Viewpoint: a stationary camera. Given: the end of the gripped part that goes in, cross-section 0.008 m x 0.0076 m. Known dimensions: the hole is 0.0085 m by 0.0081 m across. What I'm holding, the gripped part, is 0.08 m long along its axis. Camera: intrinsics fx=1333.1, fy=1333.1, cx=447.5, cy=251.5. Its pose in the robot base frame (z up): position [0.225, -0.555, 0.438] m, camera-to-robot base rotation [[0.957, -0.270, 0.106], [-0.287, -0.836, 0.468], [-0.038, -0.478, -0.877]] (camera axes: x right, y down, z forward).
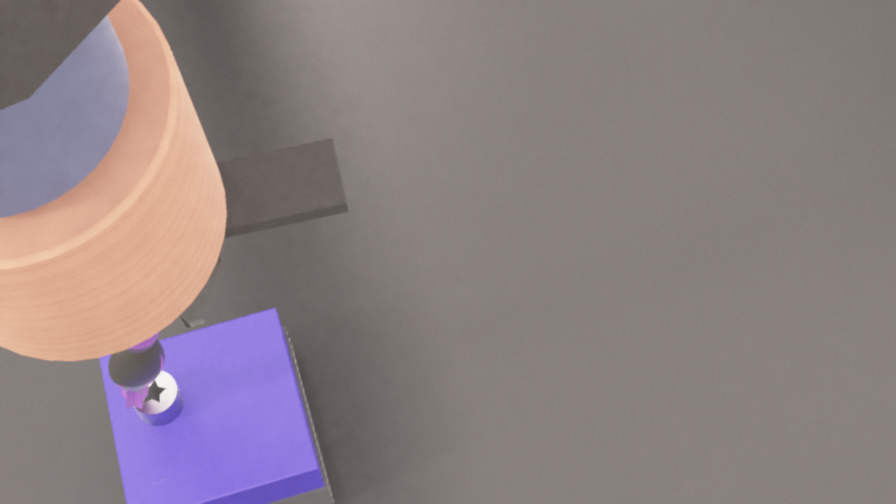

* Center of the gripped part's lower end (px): (134, 399)
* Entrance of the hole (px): (153, 392)
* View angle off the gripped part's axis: 20 degrees
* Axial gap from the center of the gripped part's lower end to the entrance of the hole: 3 mm
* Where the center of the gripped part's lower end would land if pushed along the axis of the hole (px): (136, 402)
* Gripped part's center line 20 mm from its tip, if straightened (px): (118, 374)
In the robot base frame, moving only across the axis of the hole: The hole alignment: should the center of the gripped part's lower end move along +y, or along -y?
+y
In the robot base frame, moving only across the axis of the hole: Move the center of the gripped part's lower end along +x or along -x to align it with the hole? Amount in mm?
6 mm +x
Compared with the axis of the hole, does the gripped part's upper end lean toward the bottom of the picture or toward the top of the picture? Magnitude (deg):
2 degrees down
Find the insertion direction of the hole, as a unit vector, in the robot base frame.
[0.00, 0.00, -1.00]
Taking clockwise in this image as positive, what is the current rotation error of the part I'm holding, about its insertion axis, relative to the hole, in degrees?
-4°
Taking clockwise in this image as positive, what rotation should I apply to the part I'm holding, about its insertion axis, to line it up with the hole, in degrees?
+4°
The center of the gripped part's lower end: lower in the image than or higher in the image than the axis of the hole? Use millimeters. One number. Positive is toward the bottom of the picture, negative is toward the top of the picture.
4
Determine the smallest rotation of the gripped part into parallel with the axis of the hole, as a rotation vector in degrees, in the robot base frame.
[-6, -14, 0]
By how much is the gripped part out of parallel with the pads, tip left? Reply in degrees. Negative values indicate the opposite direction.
14
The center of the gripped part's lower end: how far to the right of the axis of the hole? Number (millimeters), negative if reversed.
-5
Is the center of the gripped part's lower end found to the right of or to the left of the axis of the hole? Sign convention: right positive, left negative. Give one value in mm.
-5
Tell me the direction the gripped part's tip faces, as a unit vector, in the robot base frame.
[-0.24, 0.11, -0.96]
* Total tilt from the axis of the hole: 15 degrees
